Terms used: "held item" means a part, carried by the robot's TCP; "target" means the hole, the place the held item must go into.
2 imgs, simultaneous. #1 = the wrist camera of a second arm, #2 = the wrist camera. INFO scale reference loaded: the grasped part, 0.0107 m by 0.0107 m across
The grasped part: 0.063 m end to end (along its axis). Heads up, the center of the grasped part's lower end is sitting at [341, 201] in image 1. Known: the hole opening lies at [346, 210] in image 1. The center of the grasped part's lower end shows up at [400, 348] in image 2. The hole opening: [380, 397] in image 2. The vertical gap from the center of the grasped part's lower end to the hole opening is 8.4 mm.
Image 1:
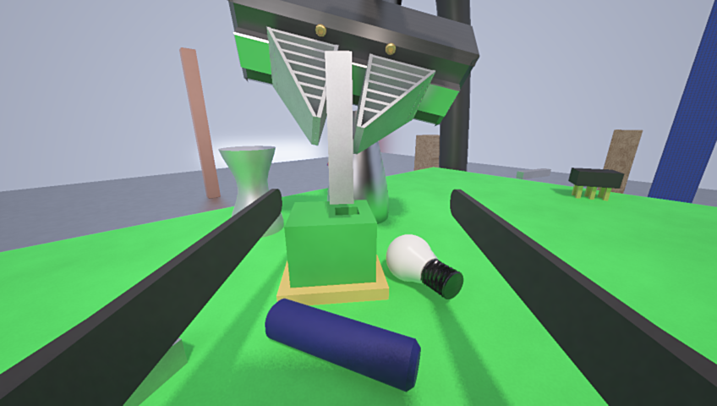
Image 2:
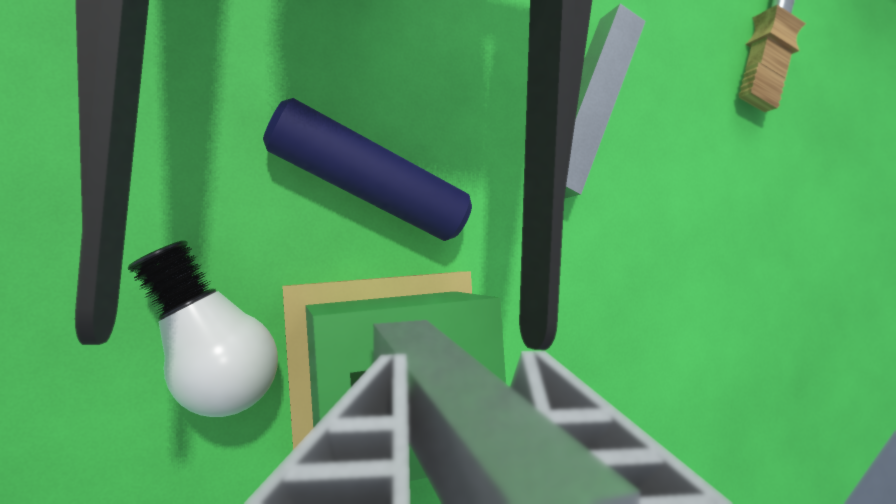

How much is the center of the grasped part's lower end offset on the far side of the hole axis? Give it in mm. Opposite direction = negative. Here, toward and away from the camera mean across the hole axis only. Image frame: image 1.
-11.4
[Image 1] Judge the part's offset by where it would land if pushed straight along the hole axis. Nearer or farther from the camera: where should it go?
farther
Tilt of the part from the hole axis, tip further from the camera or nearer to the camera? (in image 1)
Nearer
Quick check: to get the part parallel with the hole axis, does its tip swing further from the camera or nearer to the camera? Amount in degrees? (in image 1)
7 degrees further
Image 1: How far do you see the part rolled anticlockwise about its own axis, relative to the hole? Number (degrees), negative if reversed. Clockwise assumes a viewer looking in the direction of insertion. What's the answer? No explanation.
-2
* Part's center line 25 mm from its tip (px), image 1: [340, 147]
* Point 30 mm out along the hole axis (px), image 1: [345, 152]
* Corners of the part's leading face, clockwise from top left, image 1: [330, 200], [352, 199], [353, 203], [329, 204]
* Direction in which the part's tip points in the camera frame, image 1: [0.01, 0.98, 0.18]
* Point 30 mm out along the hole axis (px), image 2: [418, 445]
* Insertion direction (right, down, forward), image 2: [-0.32, 0.03, 0.95]
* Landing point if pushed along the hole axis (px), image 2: [391, 342]
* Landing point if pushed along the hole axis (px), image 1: [342, 218]
